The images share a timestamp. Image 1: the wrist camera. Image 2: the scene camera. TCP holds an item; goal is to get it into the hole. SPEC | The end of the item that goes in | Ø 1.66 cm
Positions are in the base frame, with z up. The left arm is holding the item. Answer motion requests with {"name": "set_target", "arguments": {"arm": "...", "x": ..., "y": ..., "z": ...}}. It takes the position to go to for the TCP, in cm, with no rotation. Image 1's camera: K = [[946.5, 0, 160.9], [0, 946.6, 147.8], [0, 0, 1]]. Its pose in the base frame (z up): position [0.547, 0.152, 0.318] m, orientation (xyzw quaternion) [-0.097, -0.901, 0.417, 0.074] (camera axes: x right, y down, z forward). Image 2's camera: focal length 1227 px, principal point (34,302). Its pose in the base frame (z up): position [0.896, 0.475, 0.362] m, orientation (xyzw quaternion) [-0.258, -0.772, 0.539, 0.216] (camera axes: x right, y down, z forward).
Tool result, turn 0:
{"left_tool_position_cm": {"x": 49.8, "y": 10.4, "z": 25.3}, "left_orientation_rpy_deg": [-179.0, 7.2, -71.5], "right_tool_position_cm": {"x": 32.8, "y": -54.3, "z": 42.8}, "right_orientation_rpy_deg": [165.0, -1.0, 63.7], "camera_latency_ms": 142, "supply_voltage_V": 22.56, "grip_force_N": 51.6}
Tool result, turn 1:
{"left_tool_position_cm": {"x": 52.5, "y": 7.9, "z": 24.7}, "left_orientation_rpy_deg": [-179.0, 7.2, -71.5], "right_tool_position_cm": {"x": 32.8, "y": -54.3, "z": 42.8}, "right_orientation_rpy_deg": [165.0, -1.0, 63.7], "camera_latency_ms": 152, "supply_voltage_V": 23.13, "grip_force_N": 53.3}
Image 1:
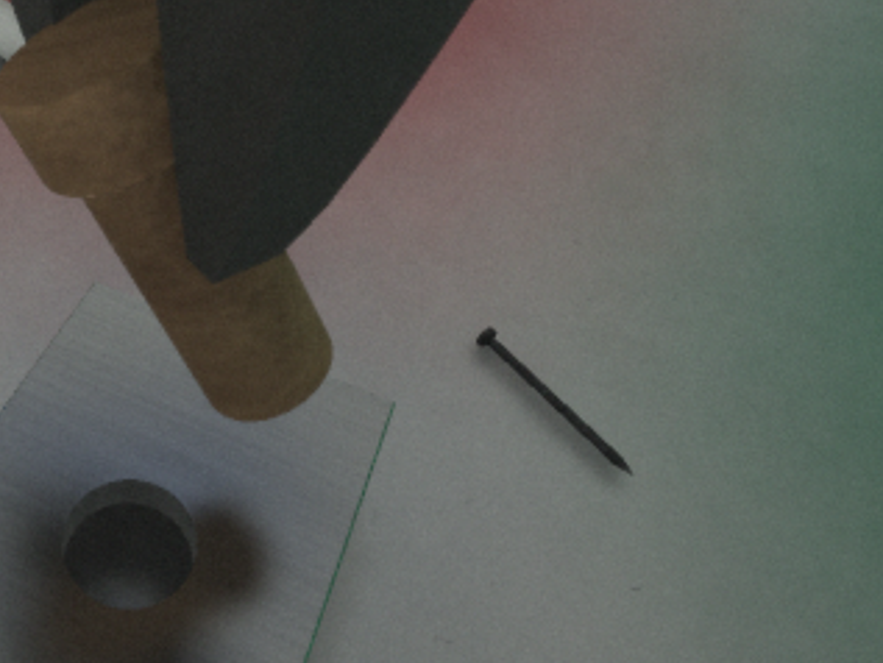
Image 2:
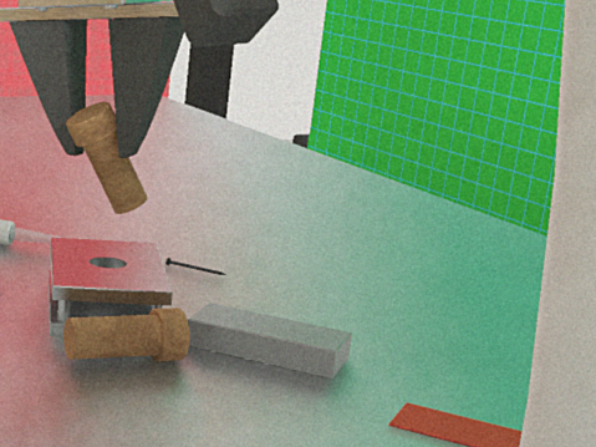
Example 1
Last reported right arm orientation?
[165.0, -1.0, 63.7]
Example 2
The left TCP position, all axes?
{"x": 52.5, "y": 7.9, "z": 24.7}
